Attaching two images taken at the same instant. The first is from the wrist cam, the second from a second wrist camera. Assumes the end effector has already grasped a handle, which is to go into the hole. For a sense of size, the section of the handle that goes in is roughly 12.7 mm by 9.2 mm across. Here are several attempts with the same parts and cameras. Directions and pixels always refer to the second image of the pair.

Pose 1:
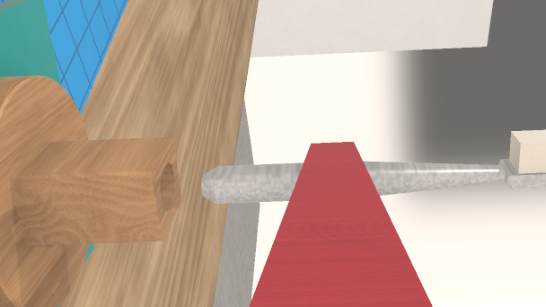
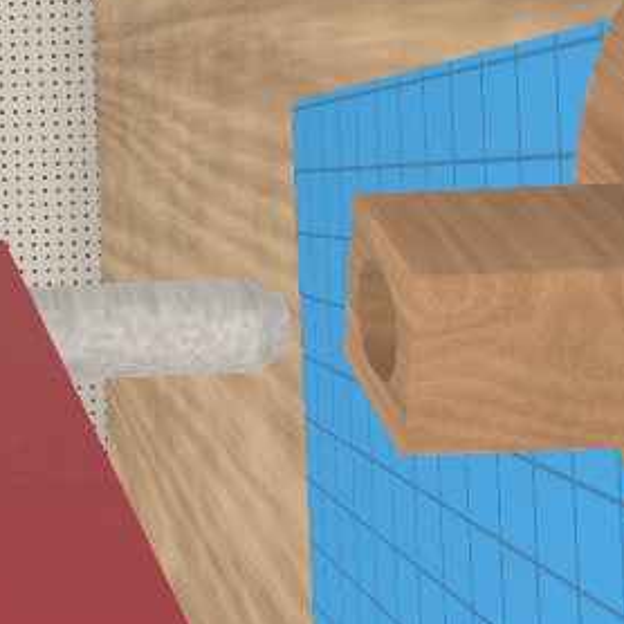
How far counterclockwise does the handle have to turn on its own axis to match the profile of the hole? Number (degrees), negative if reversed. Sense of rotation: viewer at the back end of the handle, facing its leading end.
0
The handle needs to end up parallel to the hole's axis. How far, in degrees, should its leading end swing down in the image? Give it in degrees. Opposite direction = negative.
0
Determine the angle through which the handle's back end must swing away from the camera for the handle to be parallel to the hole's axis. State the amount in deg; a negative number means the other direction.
0
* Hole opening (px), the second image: (376, 319)

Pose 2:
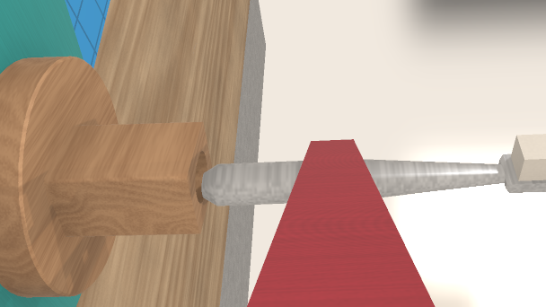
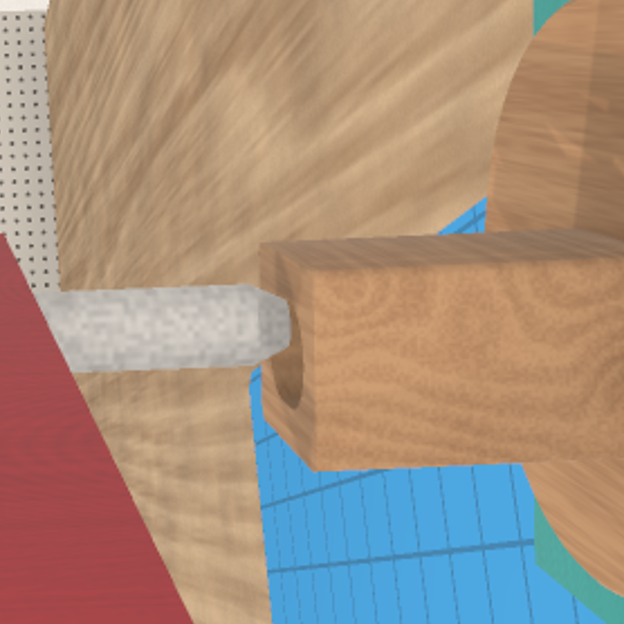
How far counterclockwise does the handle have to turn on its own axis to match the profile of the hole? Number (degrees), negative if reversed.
-9
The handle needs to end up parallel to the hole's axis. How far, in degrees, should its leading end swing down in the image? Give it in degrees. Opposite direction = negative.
0
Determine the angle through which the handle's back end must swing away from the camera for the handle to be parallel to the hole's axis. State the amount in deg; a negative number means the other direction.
-1
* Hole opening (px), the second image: (285, 350)

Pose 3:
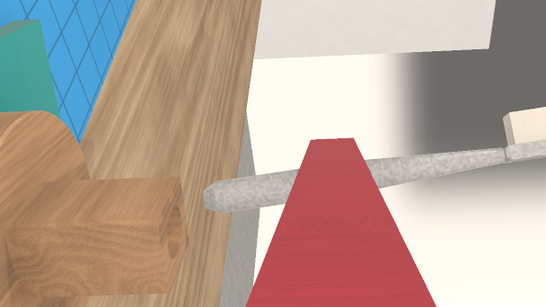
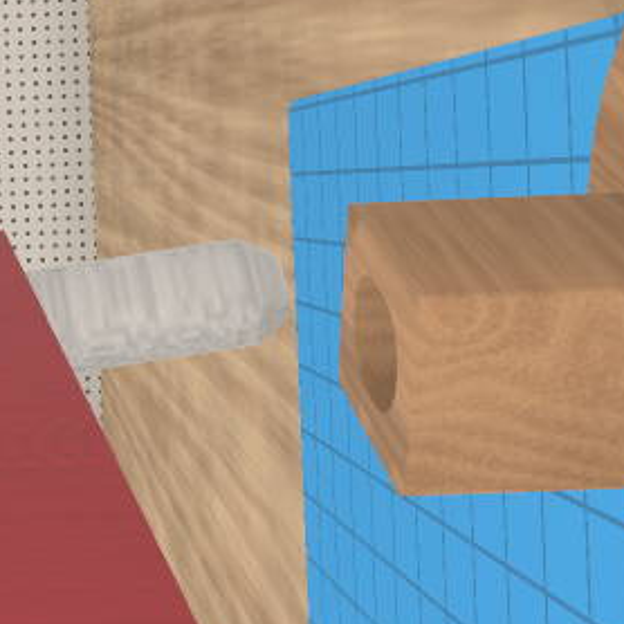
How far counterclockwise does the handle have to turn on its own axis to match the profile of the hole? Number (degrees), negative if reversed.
+30
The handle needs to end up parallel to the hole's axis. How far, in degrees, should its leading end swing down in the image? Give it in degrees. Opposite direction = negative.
+6
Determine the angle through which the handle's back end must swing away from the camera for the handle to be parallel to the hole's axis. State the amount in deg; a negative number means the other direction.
-3
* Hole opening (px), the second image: (374, 343)

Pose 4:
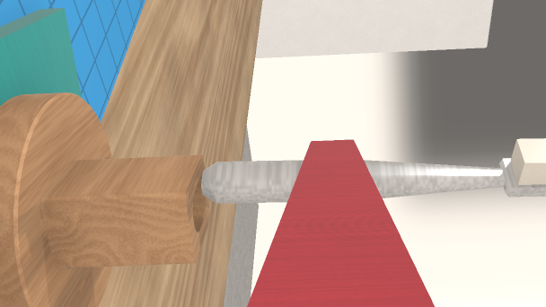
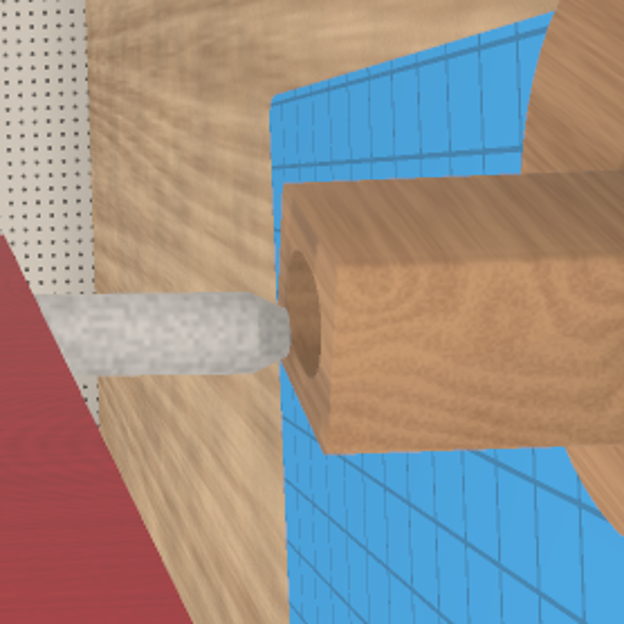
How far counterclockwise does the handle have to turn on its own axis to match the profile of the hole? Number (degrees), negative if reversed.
-23
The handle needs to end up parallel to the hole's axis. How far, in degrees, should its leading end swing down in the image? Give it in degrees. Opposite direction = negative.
-1
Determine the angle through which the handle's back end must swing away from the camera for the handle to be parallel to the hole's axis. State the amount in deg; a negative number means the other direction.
+1
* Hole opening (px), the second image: (303, 313)
